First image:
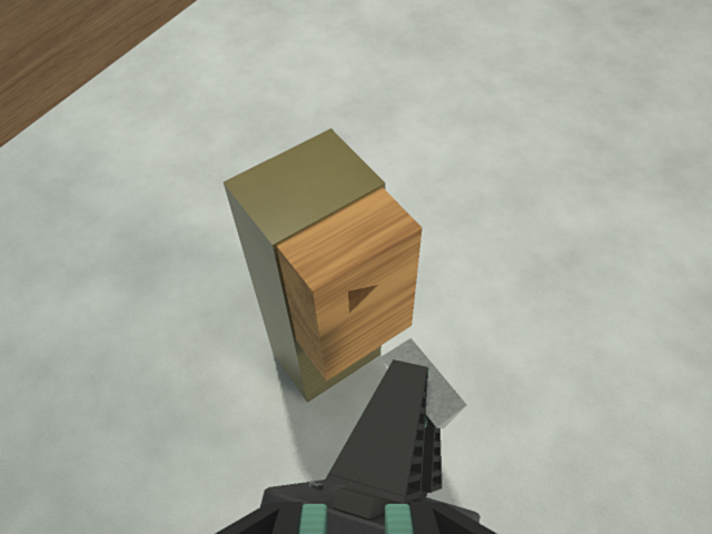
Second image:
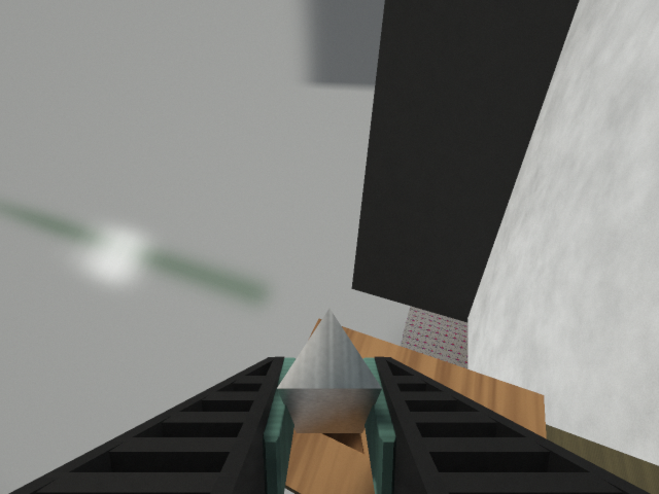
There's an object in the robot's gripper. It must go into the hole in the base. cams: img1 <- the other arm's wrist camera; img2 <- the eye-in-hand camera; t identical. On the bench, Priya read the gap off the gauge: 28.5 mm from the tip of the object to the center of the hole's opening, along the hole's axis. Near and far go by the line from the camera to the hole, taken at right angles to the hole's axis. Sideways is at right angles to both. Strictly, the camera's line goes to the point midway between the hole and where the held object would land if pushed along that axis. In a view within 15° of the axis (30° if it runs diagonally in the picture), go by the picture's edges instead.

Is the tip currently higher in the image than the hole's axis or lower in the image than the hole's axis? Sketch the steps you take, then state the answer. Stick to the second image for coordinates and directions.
Tip at [329, 411], hole at [342, 423]
Gap along the axis ≈ 28.5 mm
Pushed straight in, it lands at [338, 435]
Its miss has a component of 12.6 px down in the image
Scale that way ≈ 3.71 px/mm
Offset = 12.6 / 3.71 = 3.4 mm
Answer: lower
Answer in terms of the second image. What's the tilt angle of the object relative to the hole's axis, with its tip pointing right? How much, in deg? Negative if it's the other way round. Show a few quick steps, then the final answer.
Tip at [329, 411]
30 mm back along its center line: [329, 364]
If it were straight, that would be at [312, 362]
The difference has a component of 17.3 px right
At about 6.17 px/mm, that's 17.3 / 6.17 = 2.8 mm
Its tail end leans asin(2.8 / 30) = 5° that way, so its tip points left
Answer: -5
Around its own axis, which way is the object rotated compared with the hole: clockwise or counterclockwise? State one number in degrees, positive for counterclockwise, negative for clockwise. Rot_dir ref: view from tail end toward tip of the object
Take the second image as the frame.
23
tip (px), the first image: [393, 352]
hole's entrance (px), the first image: [359, 296]
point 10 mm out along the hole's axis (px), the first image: [373, 314]
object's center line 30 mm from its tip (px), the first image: [444, 414]
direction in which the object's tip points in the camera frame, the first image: [-0.59, -0.70, 0.39]
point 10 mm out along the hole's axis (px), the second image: [340, 415]
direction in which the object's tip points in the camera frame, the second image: [0.00, 0.67, 0.74]
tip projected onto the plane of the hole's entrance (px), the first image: [351, 301]
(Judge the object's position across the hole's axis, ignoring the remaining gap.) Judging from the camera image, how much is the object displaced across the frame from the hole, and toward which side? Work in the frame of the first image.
3.5 mm toward the left
